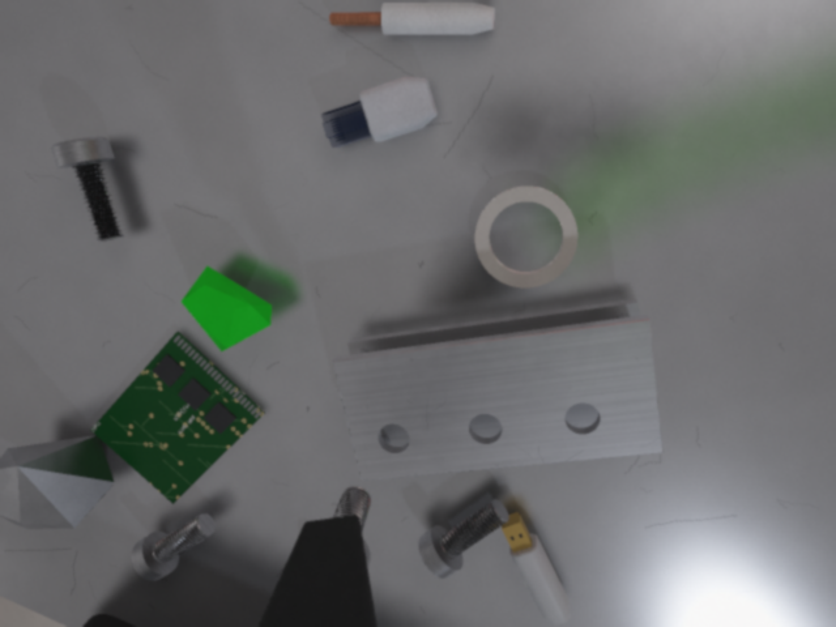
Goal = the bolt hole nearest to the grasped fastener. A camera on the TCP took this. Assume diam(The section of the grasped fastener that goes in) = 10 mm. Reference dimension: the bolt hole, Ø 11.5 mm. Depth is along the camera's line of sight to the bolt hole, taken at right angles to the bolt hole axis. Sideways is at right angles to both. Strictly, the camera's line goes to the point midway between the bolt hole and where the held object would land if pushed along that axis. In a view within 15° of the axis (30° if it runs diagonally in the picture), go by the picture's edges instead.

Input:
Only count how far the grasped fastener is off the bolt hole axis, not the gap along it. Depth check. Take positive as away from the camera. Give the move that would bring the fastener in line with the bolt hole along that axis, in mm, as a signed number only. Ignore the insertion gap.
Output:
-11

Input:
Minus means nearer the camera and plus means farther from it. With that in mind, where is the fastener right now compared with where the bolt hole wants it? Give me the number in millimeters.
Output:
+11 mm

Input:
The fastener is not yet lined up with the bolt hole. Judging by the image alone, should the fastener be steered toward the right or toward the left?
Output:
Toward the right

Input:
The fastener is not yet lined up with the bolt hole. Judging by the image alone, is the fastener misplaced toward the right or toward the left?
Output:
Toward the left
